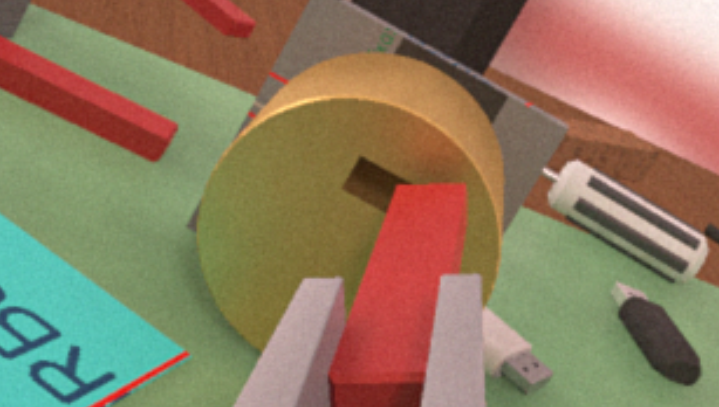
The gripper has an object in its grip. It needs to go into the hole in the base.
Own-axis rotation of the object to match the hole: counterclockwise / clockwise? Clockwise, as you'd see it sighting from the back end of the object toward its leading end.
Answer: Clockwise
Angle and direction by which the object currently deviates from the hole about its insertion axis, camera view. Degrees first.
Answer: 32° counterclockwise
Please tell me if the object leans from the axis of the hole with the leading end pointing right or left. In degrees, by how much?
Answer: Right, 1°
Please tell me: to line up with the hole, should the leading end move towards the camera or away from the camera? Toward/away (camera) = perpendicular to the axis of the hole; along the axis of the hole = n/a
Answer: Away
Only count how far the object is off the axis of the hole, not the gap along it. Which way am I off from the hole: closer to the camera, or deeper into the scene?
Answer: Closer to the camera.
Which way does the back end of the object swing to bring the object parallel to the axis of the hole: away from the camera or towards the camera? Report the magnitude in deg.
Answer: 0°
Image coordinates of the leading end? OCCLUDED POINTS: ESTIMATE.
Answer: (433, 200)
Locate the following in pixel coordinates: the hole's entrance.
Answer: (381, 189)
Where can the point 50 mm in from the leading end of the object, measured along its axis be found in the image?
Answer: (404, 312)
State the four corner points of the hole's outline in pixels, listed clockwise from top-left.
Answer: (360, 155), (421, 188), (402, 222), (341, 189)
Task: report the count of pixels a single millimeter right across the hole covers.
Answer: 5.1
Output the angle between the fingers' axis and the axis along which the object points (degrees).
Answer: 1°
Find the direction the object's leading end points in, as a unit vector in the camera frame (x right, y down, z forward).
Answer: [0.01, -0.21, 0.98]
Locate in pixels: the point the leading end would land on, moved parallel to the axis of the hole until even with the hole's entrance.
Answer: (435, 188)
